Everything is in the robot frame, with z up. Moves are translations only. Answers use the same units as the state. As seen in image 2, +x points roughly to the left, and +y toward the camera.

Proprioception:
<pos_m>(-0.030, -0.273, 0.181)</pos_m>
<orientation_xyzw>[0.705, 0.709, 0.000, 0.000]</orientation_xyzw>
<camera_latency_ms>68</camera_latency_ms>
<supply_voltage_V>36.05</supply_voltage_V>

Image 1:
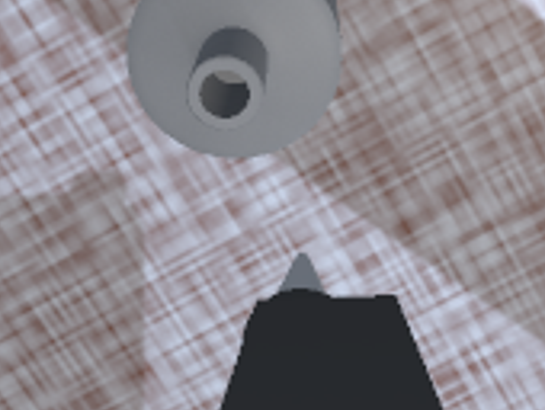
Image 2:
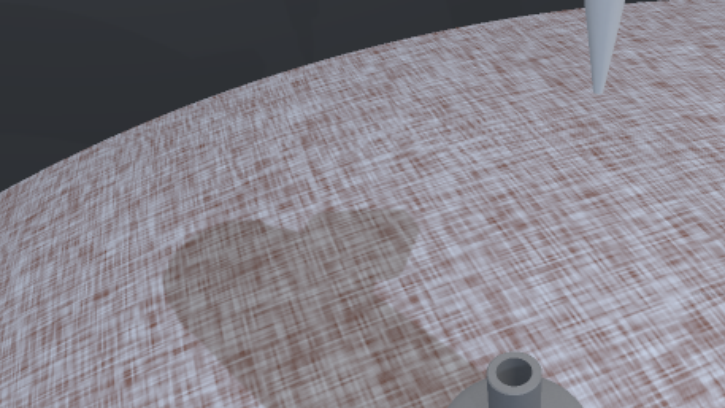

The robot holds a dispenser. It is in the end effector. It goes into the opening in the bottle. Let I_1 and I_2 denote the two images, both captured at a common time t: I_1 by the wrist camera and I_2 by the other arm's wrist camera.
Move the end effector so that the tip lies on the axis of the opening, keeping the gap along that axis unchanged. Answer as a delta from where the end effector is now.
(0.015, 0.001, 0.000)
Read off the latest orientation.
[0.705, 0.709, 0.000, 0.000]
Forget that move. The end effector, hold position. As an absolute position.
(-0.030, -0.273, 0.181)
